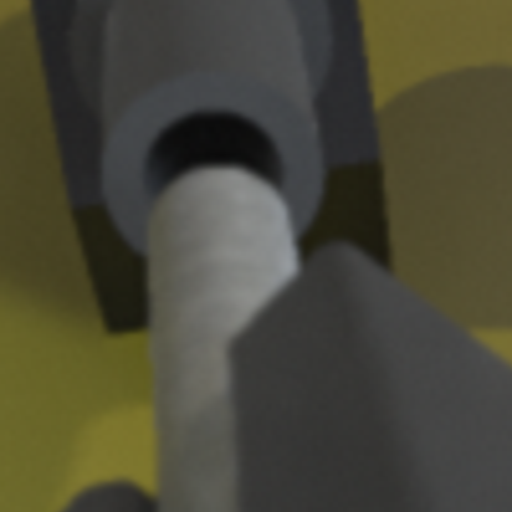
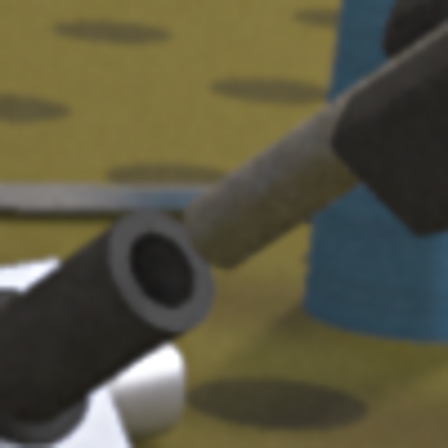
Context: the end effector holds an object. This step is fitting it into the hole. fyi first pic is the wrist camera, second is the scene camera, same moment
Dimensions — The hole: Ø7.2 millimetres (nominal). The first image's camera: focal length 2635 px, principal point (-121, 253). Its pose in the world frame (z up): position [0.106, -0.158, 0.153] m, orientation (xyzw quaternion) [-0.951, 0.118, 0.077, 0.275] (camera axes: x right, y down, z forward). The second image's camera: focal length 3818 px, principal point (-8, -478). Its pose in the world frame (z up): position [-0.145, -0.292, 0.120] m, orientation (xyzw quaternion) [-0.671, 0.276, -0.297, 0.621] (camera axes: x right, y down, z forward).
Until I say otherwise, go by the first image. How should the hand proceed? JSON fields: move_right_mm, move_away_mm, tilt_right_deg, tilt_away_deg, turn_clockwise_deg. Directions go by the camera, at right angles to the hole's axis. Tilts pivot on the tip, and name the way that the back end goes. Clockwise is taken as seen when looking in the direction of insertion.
{"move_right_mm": 0.0, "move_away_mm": 0.0, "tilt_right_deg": 0, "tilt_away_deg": 0, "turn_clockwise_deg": 0}
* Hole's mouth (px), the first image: (212, 175)
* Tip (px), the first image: (218, 233)
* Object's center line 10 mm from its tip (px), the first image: (226, 317)
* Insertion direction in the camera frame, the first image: [0.08, -0.39, 0.92]
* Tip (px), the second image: (215, 232)
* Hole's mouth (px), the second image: (162, 269)
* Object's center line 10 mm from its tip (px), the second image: (286, 184)
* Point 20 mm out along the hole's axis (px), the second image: (300, 174)
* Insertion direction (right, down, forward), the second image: [-0.55, 0.53, 0.65]
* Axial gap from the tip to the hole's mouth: 8.0 mm
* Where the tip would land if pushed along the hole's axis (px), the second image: (162, 269)
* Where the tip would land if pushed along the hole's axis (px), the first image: (212, 175)
